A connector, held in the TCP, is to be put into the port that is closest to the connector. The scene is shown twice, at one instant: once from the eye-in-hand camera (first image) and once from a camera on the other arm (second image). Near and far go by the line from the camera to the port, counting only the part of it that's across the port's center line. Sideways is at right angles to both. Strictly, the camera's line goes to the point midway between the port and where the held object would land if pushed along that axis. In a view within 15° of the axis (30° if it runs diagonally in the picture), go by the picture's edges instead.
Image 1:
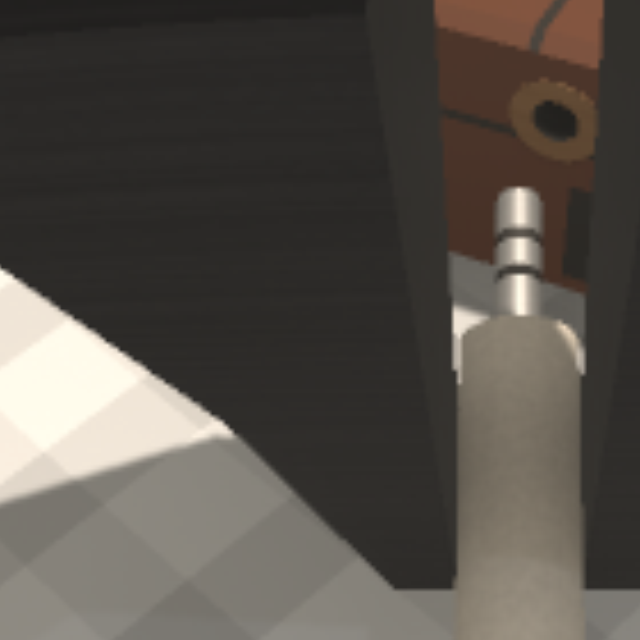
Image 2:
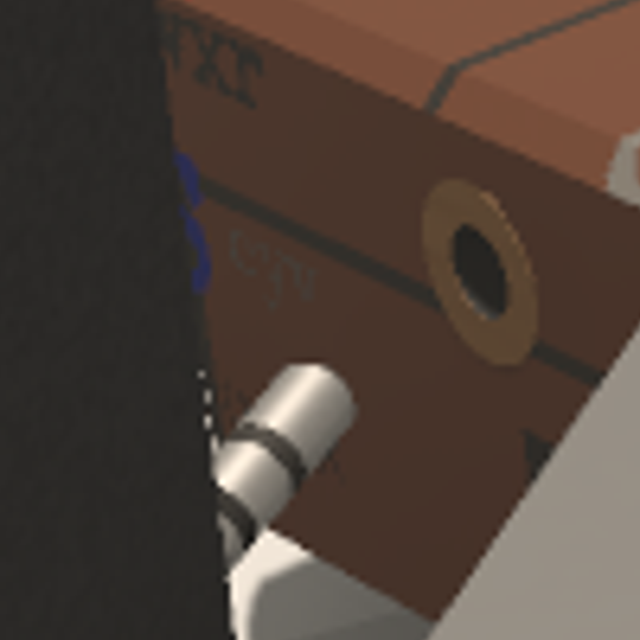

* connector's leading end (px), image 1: (518, 195)
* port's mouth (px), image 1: (555, 121)
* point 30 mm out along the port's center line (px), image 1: (401, 363)
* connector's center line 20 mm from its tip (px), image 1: (519, 414)
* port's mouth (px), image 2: (480, 272)
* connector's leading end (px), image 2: (323, 388)
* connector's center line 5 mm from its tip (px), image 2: (256, 471)
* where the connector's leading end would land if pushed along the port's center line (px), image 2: (486, 317)
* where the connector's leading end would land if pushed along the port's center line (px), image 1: (554, 140)
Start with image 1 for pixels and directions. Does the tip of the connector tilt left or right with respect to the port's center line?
left
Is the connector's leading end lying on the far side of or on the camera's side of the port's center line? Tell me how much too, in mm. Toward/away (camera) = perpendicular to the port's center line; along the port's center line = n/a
2 mm to the far side
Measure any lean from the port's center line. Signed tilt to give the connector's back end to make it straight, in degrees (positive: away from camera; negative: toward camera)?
-5°
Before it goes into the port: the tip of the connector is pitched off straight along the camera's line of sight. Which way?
Toward the lens
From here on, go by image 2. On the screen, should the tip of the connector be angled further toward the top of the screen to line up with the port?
No
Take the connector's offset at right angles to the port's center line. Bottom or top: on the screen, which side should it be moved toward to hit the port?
top
